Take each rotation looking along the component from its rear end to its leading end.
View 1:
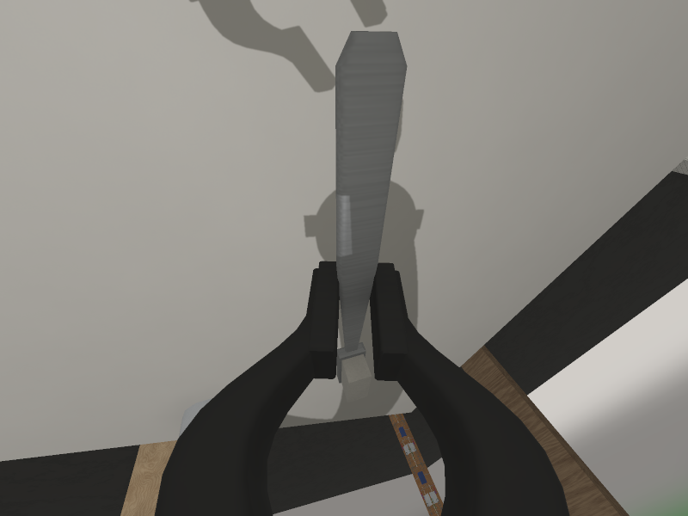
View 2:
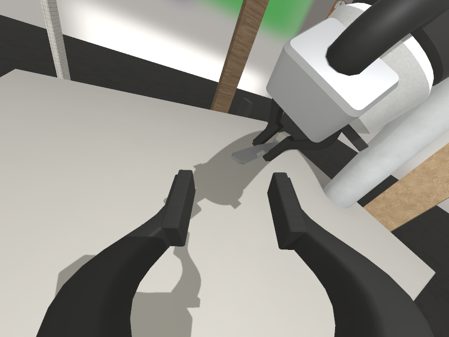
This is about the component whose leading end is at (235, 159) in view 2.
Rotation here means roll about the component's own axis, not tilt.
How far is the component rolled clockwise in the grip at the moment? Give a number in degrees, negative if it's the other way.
+19
